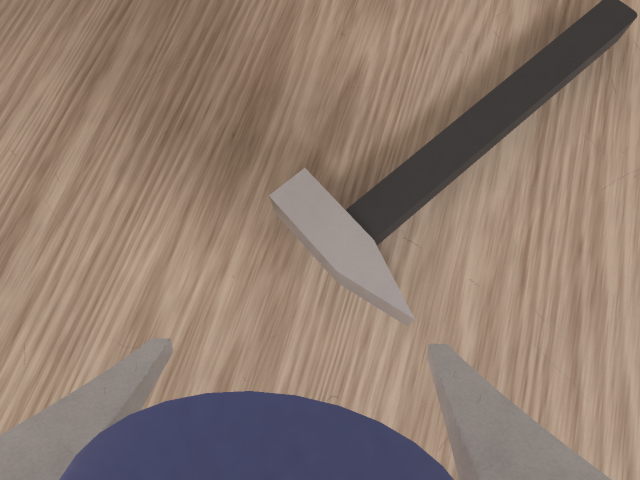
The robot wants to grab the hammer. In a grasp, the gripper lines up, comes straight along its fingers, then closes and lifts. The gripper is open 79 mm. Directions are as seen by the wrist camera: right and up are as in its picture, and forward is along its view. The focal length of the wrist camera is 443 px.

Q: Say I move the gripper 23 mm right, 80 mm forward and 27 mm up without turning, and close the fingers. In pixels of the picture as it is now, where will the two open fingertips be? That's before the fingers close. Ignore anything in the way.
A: (273, 251) and (435, 253)

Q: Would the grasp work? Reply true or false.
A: true
